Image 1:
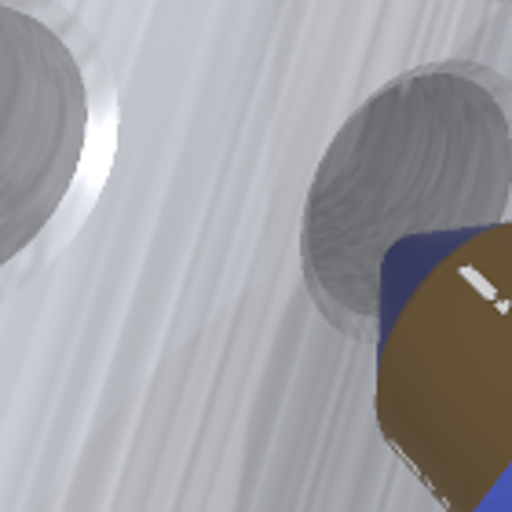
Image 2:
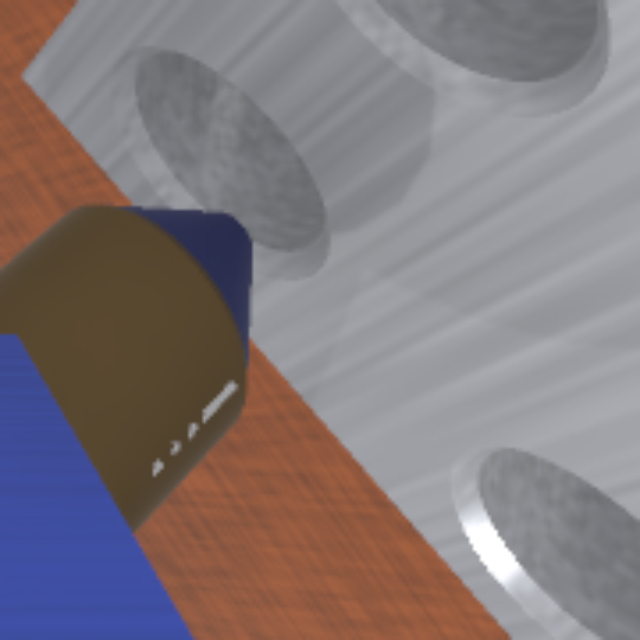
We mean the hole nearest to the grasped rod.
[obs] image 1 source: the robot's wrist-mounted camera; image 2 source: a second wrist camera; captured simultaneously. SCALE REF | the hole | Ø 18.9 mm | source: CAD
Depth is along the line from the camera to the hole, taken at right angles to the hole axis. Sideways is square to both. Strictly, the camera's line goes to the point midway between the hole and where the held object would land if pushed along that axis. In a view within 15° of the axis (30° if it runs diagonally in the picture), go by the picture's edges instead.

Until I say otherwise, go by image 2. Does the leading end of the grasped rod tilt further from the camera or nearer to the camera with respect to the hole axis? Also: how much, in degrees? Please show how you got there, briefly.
If it were straight, the grasped rod would be seen about 62° from end-on
It's seen about 52° from end-on
Its tail end leans 62 - 52 = 10° nearer to the camera, so its leading end points further from the camera
So: 10 deg further
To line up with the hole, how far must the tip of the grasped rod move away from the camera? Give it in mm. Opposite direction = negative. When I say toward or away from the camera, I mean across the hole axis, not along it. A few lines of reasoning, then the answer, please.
Image 2: leading end at (230, 236), hole at (214, 163)
Image 1: leading end at (404, 259), hole at (426, 200)
Let g be the gap along the axis, d the offset away from image 2's camera, and s the offset to the right in image 2
s ≈ 4.5 mm
In image 2 it looks 2.9 mm out along the axis: 0.87 g + 0.48 d - 0.01 s = 2.9
In image 1 it looks 4.2 mm across the axis (down is positive): -0.93 d + 0.38 s = 4.2
Solving: g = 4.9 mm, d = -2.7 mm
So: 2.7
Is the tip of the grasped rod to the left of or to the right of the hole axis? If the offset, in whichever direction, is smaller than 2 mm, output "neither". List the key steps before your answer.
Leading end at (230, 236), hole at (214, 163)
Gap along the axis ≈ 4.9 mm
Pushed straight in, it lands at (268, 195)
Its miss has a component of 61.0 px to the right
Scale that way ≈ 13.54 px/mm
Offset = 61.0 / 13.54 = 4.5 mm
So: right
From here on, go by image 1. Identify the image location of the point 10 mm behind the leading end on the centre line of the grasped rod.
(481, 334)
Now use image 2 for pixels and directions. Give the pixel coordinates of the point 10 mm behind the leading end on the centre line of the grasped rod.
(149, 314)
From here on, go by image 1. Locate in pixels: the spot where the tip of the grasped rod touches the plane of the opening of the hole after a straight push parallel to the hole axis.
(369, 237)
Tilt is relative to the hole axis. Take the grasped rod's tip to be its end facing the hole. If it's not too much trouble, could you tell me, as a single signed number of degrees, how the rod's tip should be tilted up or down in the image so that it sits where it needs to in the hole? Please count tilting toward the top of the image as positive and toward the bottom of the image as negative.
-8°
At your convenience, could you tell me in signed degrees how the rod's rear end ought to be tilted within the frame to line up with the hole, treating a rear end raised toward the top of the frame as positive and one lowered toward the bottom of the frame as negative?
+8°
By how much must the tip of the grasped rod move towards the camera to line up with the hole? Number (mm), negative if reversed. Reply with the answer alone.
-3.0
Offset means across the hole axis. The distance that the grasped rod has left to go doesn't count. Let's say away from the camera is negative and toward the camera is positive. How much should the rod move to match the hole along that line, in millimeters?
-3.0 mm
